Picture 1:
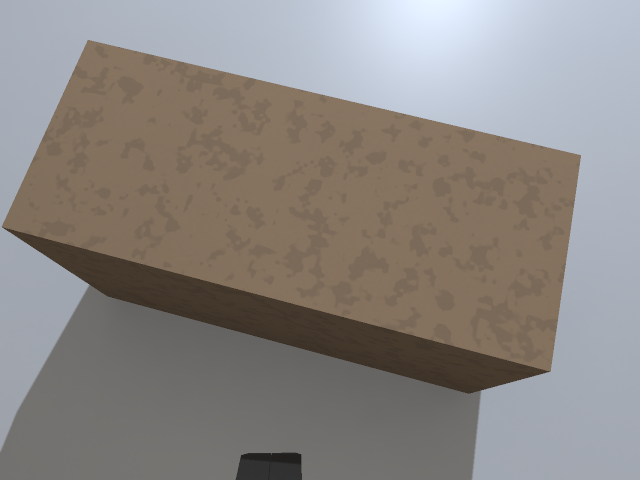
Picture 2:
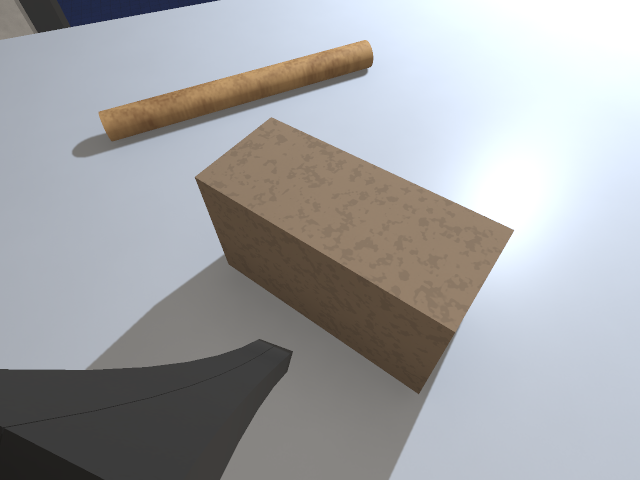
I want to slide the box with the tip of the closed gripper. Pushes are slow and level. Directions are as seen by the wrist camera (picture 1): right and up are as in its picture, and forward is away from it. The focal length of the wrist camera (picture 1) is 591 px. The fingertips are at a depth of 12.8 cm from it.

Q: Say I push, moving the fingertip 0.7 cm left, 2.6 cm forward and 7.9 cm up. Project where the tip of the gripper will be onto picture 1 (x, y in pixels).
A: (252, 123)

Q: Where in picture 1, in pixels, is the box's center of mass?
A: (301, 238)

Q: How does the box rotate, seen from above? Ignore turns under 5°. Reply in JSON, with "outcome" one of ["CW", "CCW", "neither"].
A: {"outcome": "CW"}

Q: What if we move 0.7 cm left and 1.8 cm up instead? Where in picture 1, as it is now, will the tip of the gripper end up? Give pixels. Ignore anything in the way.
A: (238, 380)
